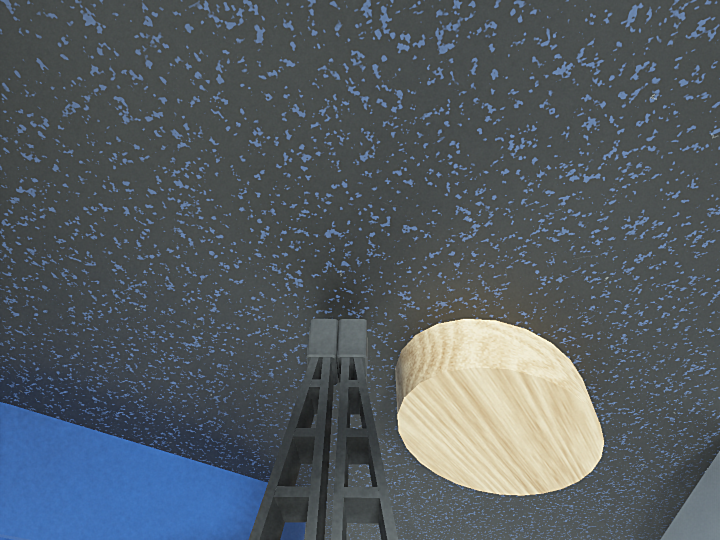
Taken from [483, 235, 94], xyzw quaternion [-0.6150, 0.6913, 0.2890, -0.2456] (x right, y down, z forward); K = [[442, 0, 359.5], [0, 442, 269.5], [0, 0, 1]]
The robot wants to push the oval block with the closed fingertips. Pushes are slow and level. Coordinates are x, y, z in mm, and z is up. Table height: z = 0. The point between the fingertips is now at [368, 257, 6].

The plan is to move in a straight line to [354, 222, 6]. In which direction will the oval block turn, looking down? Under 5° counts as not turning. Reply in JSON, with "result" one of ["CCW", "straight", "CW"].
{"result": "CW"}

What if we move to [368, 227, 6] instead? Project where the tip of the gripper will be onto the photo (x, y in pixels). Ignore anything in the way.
[433, 327]

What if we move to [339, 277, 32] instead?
[291, 455]

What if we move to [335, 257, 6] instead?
[353, 387]

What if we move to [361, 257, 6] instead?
[343, 347]

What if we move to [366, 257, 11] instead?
[340, 352]

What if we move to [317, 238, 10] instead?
[408, 418]
